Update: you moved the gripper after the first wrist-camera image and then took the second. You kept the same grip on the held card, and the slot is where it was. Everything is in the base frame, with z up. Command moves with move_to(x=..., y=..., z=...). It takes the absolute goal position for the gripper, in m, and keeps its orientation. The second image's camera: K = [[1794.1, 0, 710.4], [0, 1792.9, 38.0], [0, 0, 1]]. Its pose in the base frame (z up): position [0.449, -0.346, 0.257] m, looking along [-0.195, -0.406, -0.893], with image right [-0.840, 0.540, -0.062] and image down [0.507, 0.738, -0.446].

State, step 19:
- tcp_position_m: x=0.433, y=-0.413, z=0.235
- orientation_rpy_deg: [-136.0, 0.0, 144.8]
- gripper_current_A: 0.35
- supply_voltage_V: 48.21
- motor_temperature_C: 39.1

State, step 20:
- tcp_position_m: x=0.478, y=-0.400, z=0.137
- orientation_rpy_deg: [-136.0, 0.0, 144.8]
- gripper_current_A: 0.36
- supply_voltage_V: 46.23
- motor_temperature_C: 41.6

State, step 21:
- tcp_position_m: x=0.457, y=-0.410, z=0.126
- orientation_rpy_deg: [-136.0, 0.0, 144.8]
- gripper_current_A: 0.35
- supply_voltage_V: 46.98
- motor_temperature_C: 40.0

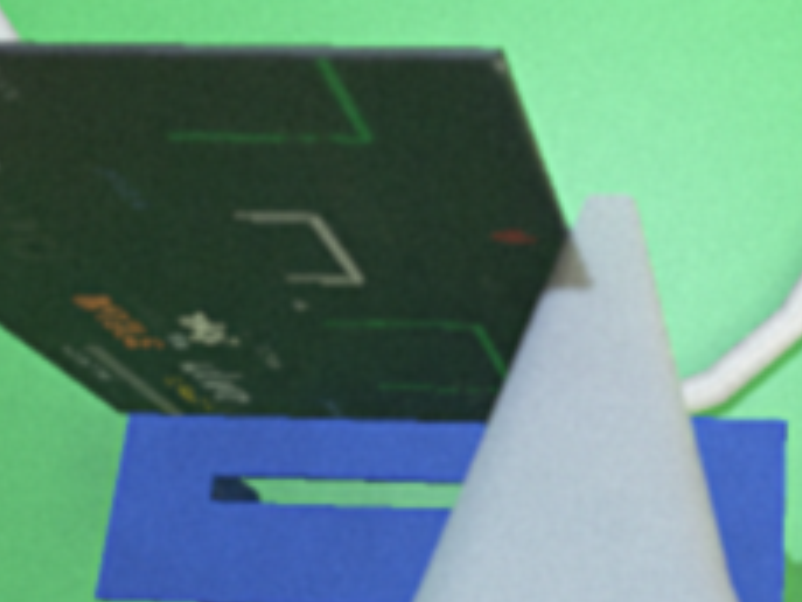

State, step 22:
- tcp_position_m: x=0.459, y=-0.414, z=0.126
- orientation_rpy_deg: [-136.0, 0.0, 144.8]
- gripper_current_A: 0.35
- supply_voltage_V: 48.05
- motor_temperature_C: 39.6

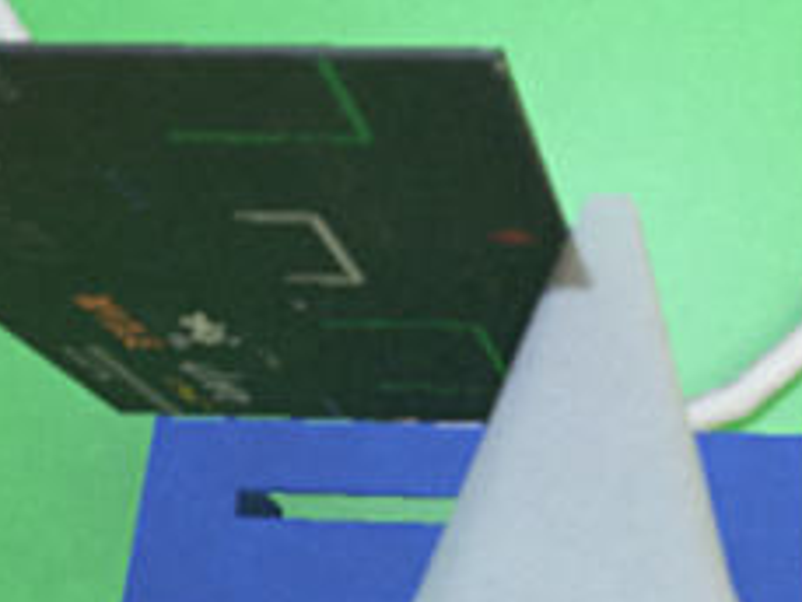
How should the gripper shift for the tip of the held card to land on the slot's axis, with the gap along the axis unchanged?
move_to(x=0.459, y=-0.414, z=0.126)
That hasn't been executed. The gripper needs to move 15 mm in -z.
move_to(x=0.459, y=-0.414, z=0.111)
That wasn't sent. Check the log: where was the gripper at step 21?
x=0.457, y=-0.410, z=0.126
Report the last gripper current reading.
0.35 A
